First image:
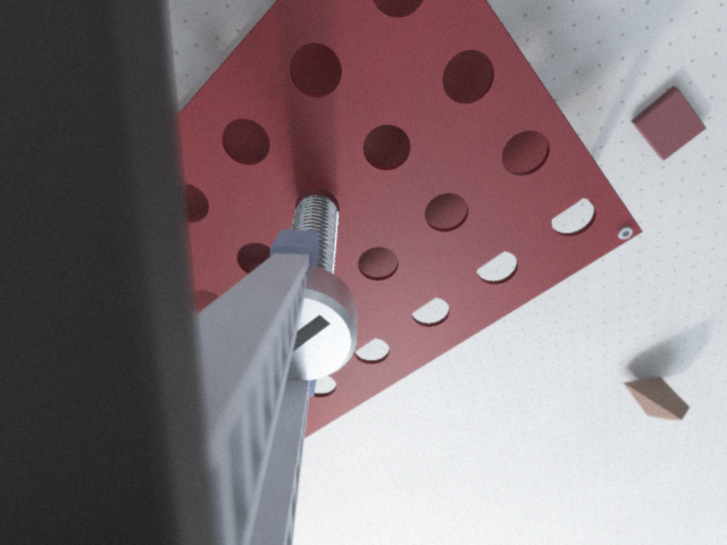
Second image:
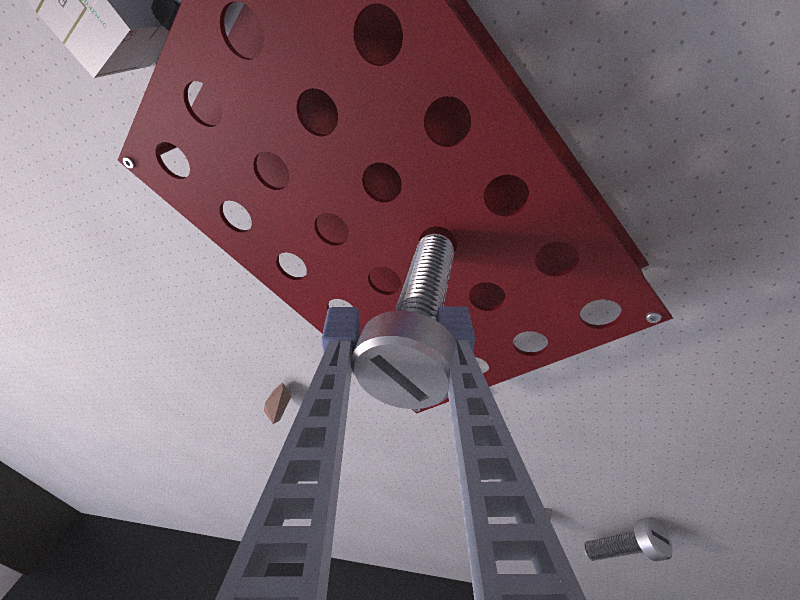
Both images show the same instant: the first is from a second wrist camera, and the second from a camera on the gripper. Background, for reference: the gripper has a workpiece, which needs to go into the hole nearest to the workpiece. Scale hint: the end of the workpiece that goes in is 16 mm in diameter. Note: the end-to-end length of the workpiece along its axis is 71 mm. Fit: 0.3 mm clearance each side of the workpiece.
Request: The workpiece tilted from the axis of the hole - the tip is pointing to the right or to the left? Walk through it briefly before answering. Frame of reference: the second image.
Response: Tip at (435, 249)
50 mm back along its center line: (414, 328)
If it were straight, that would be at (409, 328)
The difference has a component of 5.0 px to the right
At about 3.08 px/mm, that's 5.0 / 3.08 = 1.6 mm
Its tail end leans asin(1.6 / 50) = 2° that way, so its tip points to the left
Answer: left

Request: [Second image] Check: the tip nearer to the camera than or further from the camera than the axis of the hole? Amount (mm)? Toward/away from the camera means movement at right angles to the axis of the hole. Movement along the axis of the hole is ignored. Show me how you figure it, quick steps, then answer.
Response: The second image: tip at (435, 249), hole at (437, 243)
The first image: tip at (317, 213), hole at (317, 208)
Let g be the gap along the axis, d the offset away from the second image's camera, and s the offset to the right in the second image
s ≈ 0.0 mm
In the second image it looks 2.4 mm out along the axis: 0.52 g + 0.85 d = 2.4
In the first image it looks 0.3 mm across the axis (right is positive): 1.0 d + 0.07 s = 0.3
Solving: g = 4.1 mm, d = 0.3 mm
Answer: 0.3 mm further

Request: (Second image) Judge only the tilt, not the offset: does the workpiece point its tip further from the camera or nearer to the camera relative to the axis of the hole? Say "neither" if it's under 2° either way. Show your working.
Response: Tip at (435, 249)
50 mm back along its center line: (414, 328)
If it were straight, that would be at (409, 328)
The difference has a component of 1.0 px nearer to the camera
At about 2.2 px/mm, that's 1.0 / 2.2 = 0.5 mm
Its tail end leans asin(0.5 / 50) = 1° that way, so its tip points further from the camera
Answer: neither
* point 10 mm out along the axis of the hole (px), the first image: (315, 221)
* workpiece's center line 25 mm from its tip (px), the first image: (311, 247)
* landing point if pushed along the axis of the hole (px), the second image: (437, 244)
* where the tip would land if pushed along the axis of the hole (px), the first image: (318, 208)
